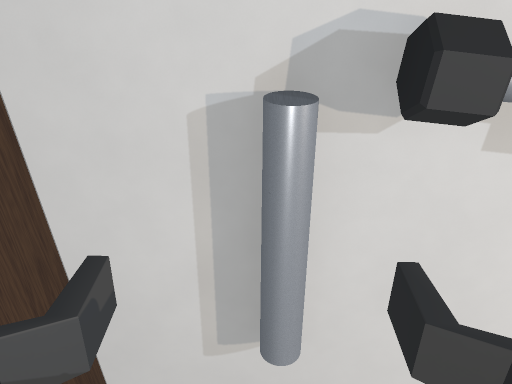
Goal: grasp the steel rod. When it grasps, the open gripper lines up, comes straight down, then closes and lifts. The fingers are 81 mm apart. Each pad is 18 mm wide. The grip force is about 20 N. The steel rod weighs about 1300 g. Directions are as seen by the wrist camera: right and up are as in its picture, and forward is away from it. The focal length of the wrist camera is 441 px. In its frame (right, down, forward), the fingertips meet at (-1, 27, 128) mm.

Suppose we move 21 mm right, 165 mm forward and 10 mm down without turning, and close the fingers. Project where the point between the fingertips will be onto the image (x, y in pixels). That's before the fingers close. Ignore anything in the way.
(286, 247)

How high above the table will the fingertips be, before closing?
25 mm

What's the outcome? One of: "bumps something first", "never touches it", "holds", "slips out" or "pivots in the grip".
slips out

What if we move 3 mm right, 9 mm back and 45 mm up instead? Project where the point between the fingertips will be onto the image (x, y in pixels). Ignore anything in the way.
(265, 124)

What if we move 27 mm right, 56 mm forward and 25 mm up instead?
(319, 197)

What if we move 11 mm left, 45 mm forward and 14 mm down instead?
(225, 296)

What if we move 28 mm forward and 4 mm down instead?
(253, 278)

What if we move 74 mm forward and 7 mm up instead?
(253, 235)
